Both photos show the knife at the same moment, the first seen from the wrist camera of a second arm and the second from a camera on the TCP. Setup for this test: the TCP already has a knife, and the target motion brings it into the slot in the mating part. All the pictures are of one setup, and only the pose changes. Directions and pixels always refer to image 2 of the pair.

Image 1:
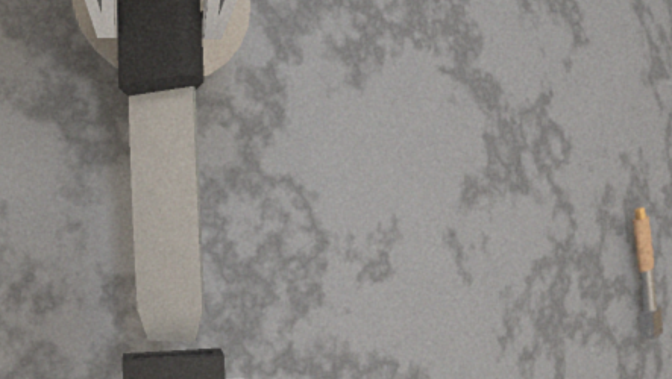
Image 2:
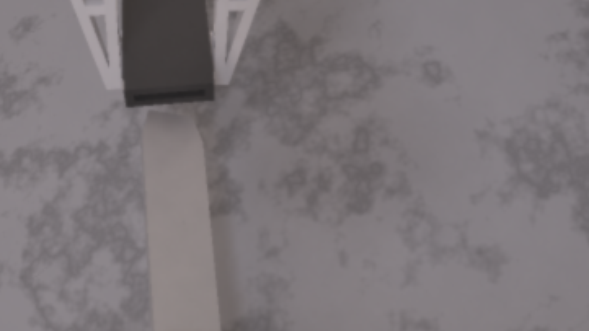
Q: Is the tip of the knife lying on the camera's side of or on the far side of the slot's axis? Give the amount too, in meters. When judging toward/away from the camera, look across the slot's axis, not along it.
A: 0.0060 m to the far side

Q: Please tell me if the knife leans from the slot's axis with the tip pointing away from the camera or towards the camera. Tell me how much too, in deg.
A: 4 degrees towards
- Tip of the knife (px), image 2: (170, 114)
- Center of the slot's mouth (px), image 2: (169, 95)

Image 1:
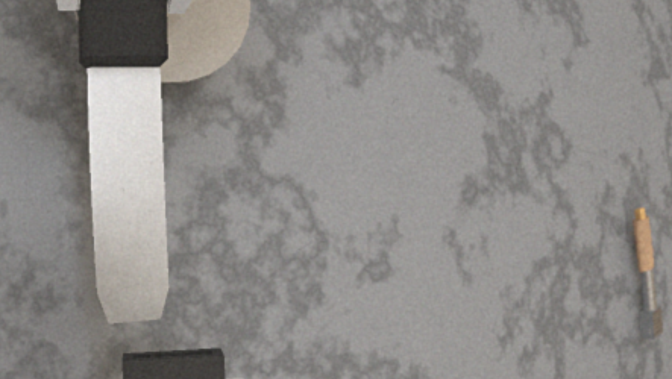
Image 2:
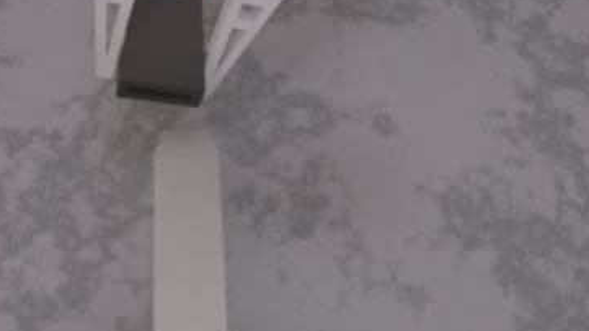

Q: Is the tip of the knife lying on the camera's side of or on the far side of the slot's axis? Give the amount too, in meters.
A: 0.0080 m to the far side

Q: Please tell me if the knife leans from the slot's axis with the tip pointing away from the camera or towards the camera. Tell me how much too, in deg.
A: 0 degrees
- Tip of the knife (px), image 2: (186, 131)
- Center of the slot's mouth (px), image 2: (160, 93)

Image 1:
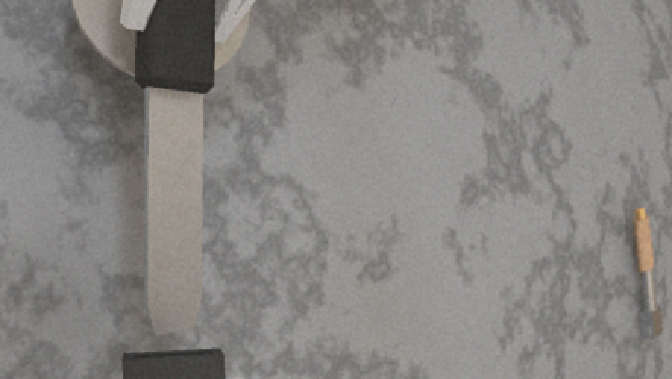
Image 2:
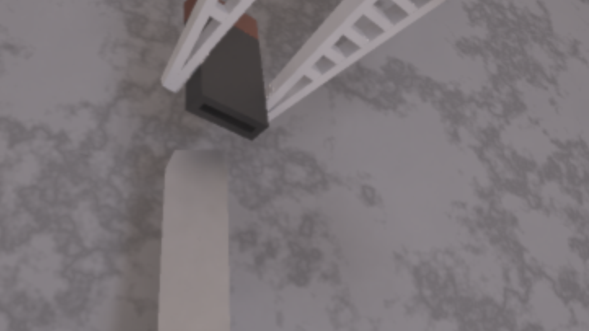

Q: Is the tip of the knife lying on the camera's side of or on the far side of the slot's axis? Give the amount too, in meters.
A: 0.0108 m to the far side

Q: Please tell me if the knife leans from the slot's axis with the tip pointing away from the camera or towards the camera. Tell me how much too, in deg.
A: 2 degrees away
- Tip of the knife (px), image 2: (196, 150)
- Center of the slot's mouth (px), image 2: (228, 118)

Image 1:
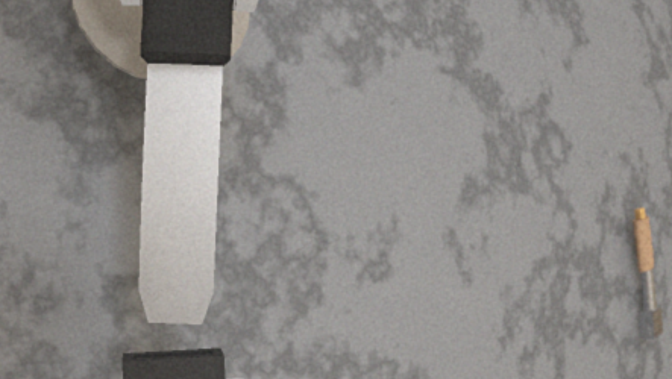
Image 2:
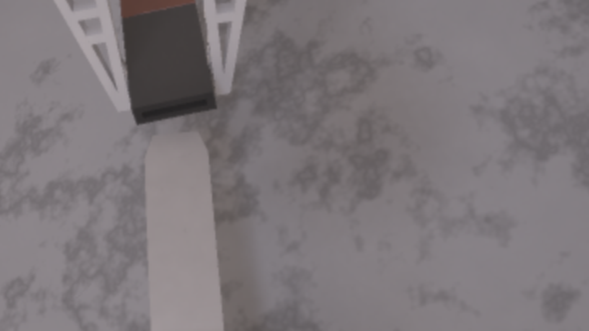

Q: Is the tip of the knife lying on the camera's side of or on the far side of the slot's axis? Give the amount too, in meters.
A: 0.0027 m to the far side

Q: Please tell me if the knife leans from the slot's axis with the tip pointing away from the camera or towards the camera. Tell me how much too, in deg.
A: 0 degrees
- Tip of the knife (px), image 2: (175, 134)
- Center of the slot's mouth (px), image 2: (174, 108)

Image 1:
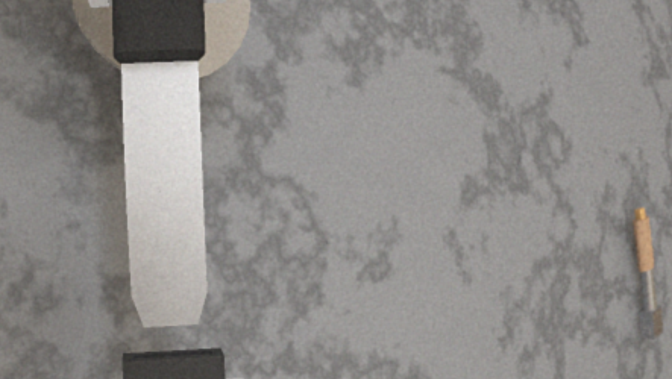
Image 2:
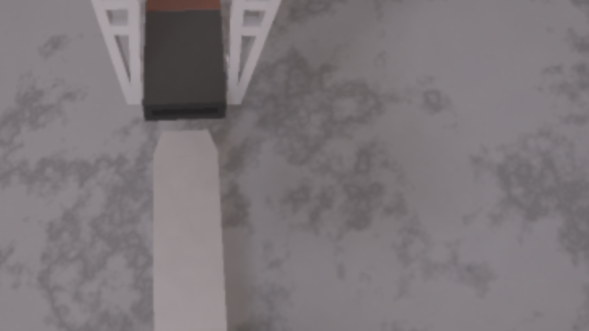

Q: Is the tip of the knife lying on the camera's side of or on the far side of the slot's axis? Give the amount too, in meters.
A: 0.0000 m

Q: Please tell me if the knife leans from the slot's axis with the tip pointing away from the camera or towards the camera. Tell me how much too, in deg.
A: 0 degrees
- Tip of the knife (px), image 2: (185, 131)
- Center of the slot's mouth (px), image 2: (184, 111)

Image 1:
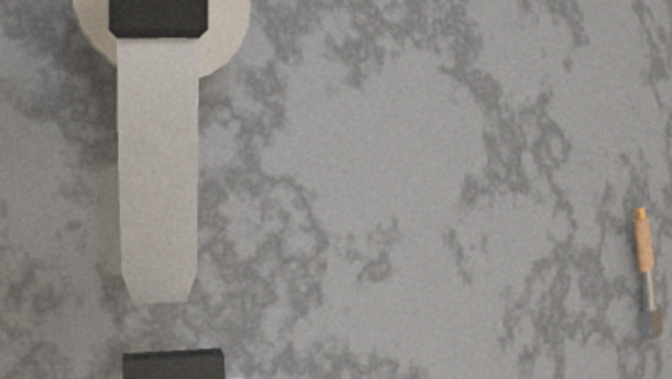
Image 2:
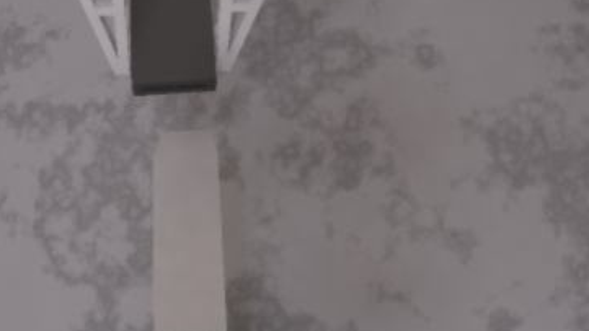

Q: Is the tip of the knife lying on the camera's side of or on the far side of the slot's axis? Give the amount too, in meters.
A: 0.0037 m to the far side

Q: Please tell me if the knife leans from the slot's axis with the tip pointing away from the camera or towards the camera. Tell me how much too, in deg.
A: 14 degrees away
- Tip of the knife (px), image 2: (185, 131)
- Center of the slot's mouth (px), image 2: (174, 87)
